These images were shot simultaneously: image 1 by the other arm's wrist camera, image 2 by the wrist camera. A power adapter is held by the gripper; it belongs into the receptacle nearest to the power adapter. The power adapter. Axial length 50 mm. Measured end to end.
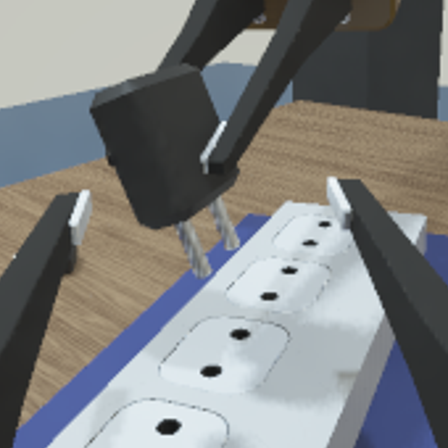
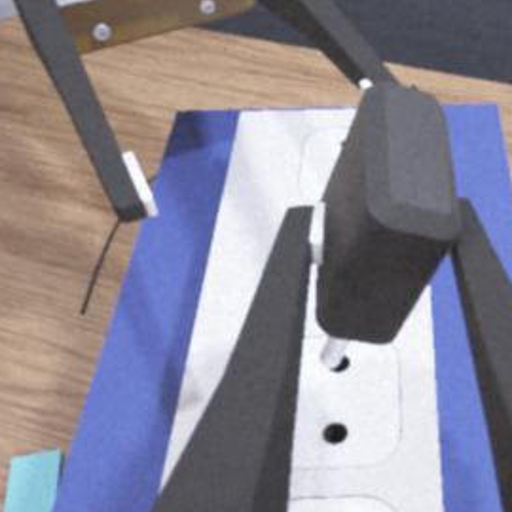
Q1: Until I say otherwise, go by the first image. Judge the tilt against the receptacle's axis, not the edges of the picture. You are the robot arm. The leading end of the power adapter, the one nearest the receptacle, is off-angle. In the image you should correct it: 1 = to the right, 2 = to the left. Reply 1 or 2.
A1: 2

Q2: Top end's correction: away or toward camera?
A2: toward

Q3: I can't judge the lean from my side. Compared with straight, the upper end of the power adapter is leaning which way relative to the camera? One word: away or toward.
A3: away

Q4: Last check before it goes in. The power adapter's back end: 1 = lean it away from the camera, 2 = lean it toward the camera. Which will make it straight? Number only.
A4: 2
